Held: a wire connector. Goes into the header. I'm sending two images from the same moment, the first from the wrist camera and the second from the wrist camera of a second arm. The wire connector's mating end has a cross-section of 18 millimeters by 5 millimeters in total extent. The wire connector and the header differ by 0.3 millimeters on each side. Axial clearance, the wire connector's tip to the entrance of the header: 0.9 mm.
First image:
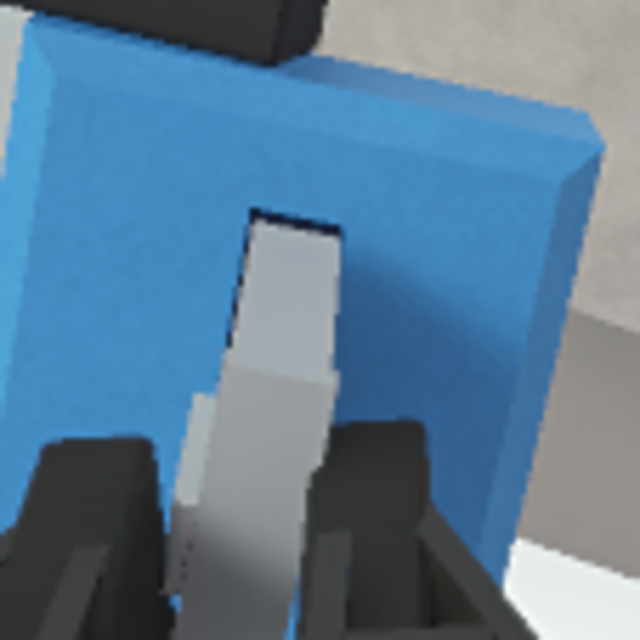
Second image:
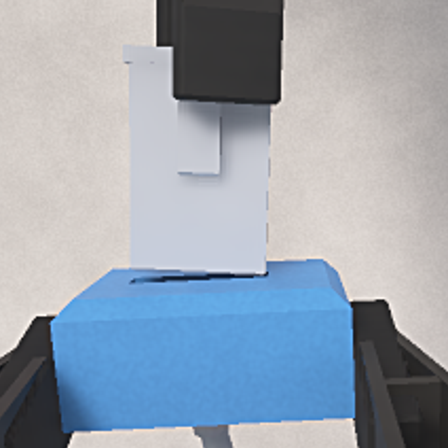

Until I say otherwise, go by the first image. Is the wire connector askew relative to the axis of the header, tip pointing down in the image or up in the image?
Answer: Up
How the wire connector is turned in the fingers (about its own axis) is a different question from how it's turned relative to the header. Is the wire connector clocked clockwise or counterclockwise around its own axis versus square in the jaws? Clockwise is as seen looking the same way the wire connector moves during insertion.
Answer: Clockwise
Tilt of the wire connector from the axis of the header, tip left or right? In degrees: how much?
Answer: Right, 1°
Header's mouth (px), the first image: (269, 371)
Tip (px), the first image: (269, 374)
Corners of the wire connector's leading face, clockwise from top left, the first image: (254, 219), (341, 237), (283, 522), (201, 506)
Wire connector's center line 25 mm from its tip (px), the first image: (247, 536)
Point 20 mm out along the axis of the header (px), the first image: (256, 462)
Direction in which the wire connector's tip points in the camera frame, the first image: [-0.03, -0.45, 0.89]
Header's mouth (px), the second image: (199, 277)
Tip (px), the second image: (199, 270)
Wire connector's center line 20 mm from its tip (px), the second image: (201, 116)
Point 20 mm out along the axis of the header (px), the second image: (188, 123)
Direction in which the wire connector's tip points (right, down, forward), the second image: [-0.05, 0.96, 0.26]
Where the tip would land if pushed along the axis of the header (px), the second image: (199, 277)
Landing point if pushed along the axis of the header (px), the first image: (270, 371)
